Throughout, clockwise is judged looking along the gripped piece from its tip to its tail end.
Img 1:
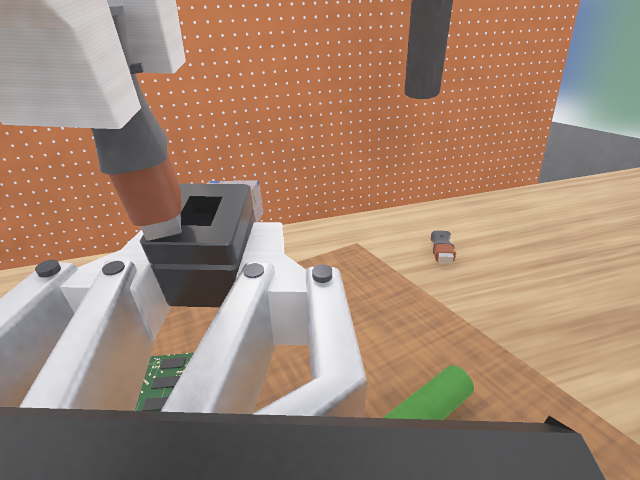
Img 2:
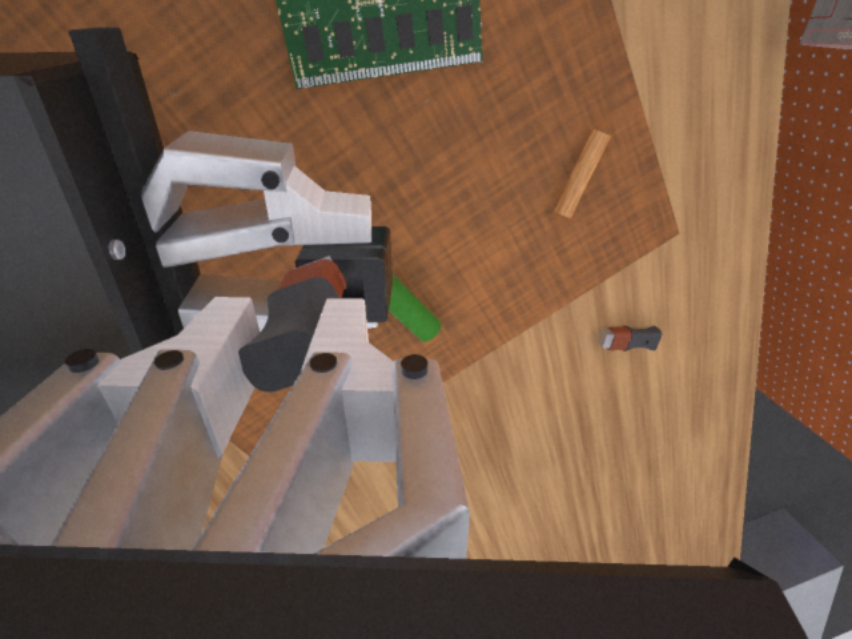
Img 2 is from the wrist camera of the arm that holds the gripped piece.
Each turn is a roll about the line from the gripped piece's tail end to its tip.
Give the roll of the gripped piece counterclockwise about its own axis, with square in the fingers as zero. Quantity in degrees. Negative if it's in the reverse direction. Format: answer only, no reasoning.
-20

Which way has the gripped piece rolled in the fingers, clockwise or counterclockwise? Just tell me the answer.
Clockwise
